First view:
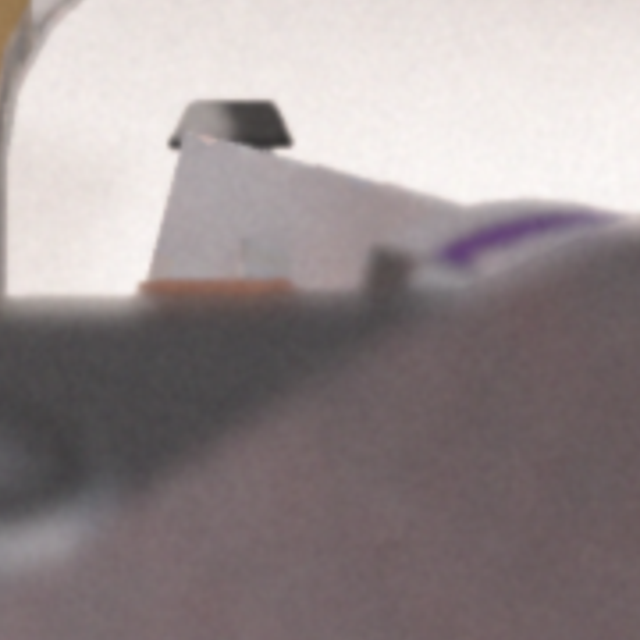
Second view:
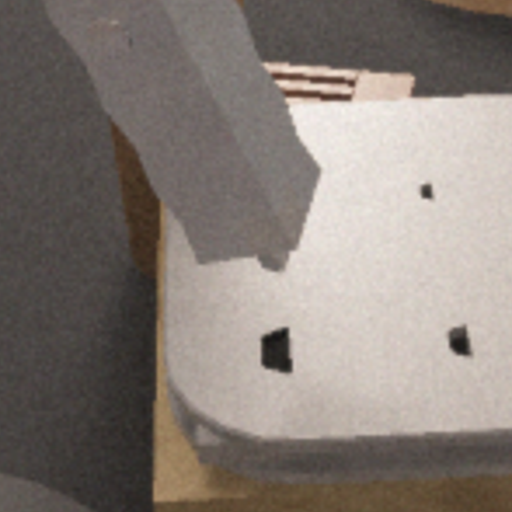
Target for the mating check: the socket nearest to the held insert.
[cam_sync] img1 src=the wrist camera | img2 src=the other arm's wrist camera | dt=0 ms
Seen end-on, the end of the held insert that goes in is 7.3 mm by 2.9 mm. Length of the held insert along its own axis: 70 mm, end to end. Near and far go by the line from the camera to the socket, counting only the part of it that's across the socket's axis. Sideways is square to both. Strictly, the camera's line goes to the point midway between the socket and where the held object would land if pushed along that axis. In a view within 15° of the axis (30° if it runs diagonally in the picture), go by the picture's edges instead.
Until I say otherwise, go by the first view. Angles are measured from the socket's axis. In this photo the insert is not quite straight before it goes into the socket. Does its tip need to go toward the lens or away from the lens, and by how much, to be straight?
Toward the lens, 19.9°
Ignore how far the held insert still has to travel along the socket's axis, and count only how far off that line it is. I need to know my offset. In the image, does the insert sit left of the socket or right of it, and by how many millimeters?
Left of it, 2 mm
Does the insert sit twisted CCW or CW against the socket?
It sits twisted 17.3° CW.
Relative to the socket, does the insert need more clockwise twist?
No.
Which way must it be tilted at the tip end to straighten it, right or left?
right
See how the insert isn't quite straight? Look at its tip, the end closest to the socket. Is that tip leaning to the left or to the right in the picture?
Left
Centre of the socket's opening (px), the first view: [231, 125]
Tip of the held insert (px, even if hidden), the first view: [250, 259]
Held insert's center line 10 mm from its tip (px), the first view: [290, 280]
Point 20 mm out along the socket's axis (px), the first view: [302, 288]
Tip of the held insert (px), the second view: [279, 251]
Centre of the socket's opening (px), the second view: [276, 350]
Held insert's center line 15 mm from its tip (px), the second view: [218, 140]
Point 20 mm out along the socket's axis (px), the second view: [270, 205]
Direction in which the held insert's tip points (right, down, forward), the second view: [0.41, 0.71, 0.57]
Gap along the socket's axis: 15 mm
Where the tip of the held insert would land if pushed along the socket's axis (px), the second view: [283, 361]
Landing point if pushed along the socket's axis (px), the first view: [201, 136]
